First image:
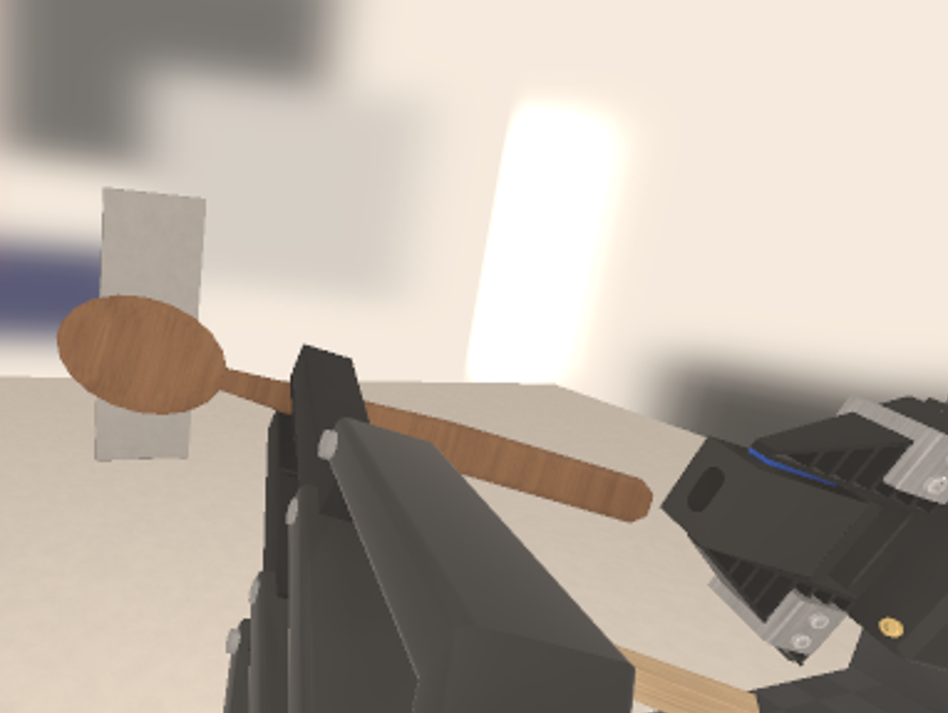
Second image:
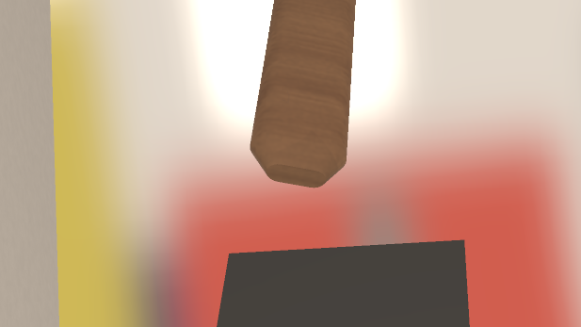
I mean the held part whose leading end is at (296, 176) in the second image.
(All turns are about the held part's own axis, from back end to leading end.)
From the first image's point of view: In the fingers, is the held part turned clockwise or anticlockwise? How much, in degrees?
anticlockwise, 29.0°

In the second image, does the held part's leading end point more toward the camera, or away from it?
toward
